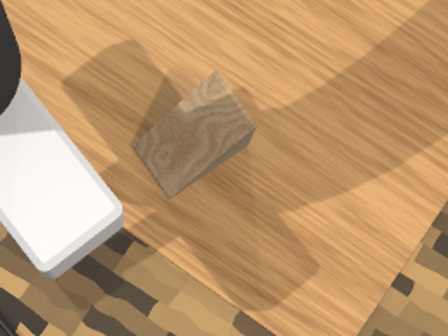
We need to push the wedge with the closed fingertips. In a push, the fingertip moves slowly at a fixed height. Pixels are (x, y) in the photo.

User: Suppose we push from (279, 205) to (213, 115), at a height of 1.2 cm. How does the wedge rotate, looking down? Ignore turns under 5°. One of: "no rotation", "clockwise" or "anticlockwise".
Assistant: anticlockwise
